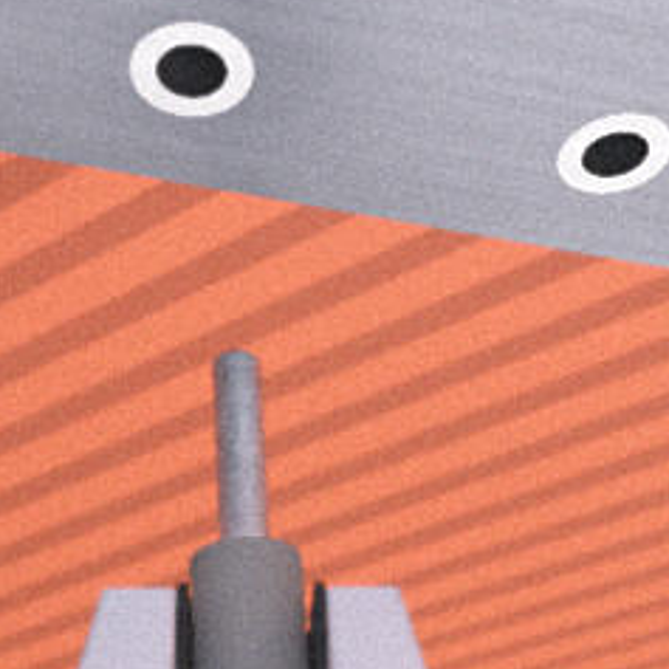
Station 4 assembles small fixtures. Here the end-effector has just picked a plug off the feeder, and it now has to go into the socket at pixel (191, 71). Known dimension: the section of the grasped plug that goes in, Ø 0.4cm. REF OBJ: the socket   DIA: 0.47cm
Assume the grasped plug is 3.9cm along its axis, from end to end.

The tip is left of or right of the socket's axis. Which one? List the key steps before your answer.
Tip at (236, 358), socket at (191, 71)
Gap along the axis ≈ 4.2 mm
Pushed straight in, it lands at (236, 315)
Its miss has a component of 44.3 px right
Scale that way ≈ 13.7 px/mm
Offset = 44.3 / 13.7 = 3.2 mm
Answer: Right

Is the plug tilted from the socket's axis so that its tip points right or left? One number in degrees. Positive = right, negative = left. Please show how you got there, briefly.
Tip at (236, 358)
20 mm back along its center line: (246, 584)
If it were straight, that would be at (236, 584)
The difference has a component of 10.0 px right
At about 13.18 px/mm, that's 10.0 / 13.18 = 0.8 mm
Its back end leans asin(0.8 / 20) = 2° that way, so its tip points left
Answer: -2

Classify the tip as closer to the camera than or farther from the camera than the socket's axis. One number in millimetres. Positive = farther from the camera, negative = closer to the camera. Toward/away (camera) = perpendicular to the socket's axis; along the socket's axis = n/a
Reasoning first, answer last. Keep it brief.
Tip at (236, 358), socket at (191, 71)
Gap along the axis ≈ 4.2 mm
Pushed straight in, it lands at (236, 315)
Its miss has a component of 239.2 px farther from the camera
Scale that way ≈ 9.02 px/mm
Offset = 239.2 / 9.02 = 26.5 mm
Answer: 26.5

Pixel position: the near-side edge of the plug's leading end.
(236, 349)

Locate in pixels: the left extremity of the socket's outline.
(155, 70)

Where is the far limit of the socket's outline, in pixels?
(192, 98)

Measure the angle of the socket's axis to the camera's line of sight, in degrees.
46°

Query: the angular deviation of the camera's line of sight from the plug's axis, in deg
57°

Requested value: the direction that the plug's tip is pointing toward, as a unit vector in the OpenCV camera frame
[-0.05, -0.93, 0.36]

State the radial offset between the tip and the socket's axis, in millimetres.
26.7 mm
